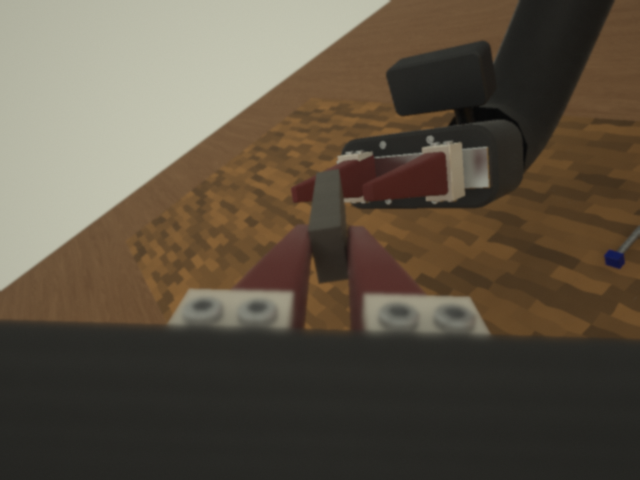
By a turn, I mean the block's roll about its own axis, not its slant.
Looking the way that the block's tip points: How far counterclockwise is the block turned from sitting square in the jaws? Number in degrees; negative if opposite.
11
